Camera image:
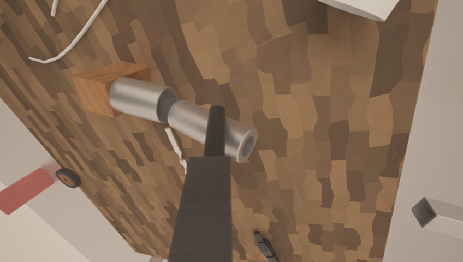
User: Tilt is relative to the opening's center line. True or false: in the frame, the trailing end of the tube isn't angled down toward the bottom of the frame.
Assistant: False
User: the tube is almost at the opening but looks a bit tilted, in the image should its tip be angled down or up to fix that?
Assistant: its tip should be angled down.
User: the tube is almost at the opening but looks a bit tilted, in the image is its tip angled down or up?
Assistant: its tip is angled up.
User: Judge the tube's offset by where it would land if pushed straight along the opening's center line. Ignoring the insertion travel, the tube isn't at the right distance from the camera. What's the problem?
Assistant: It's too far from the camera.
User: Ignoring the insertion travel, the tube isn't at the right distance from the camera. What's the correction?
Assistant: Bring it closer to the camera.
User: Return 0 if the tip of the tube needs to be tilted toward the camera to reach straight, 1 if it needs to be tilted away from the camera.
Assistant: 0
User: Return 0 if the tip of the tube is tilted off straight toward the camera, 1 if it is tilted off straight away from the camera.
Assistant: 1
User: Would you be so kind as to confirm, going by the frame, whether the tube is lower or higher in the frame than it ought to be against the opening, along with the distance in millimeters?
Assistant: Lower, 5 mm
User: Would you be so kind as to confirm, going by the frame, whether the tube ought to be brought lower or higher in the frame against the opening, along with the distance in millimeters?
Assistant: Higher, 5 mm
